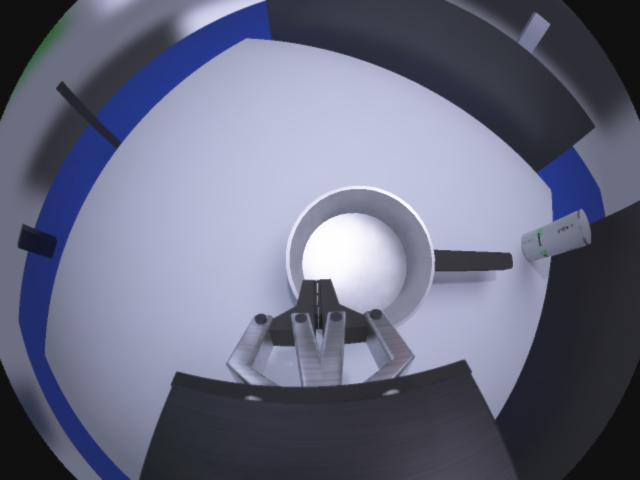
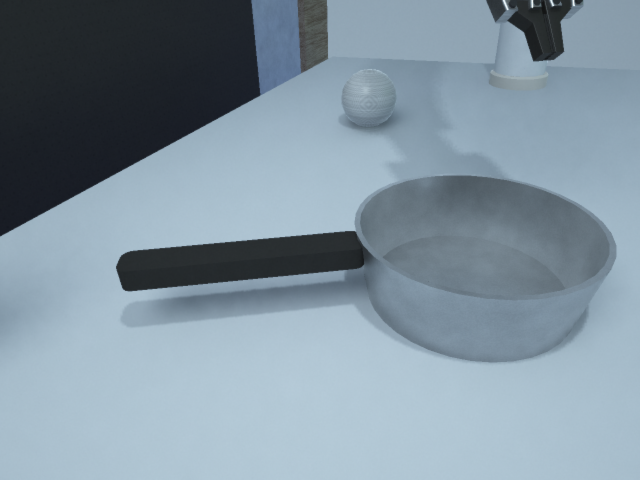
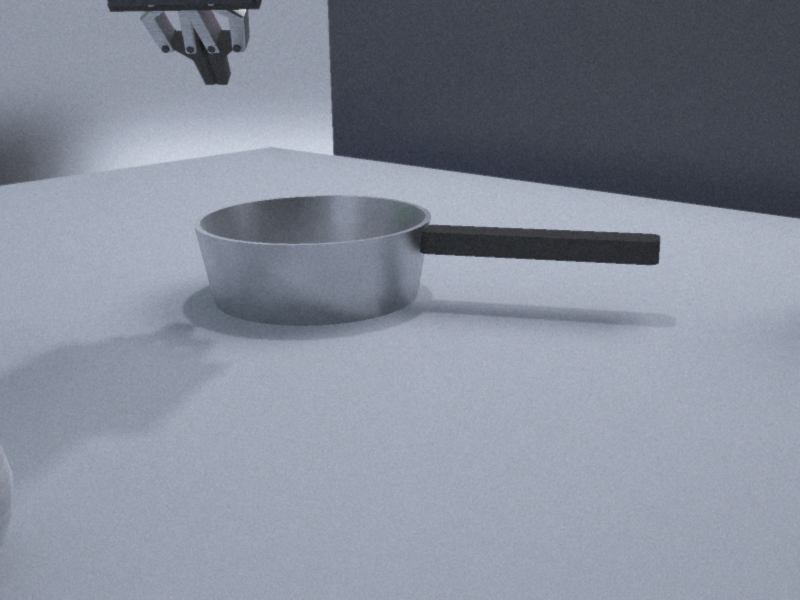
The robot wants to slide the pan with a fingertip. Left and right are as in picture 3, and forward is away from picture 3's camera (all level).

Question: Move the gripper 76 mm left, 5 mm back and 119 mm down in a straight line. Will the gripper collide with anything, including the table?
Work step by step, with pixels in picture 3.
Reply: Path of the gripper's tip: (218, 79) to (110, 274)
Height above the table: 141 mm to 22 mm
Nothing is in the way.
Answer: No.
